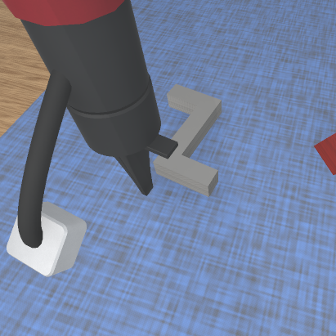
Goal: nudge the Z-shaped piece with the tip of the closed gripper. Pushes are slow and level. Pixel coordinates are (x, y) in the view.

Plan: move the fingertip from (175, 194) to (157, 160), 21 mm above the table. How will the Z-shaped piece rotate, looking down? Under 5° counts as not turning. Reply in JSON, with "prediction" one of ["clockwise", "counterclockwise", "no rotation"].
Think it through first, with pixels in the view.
In the view, it goes mostly up.
The center of mass is at (190, 134).
The push's line passes left of the center of mass.
Pushing up, left of the center of mass, turns it clockwise.
Answer: {"prediction": "clockwise"}
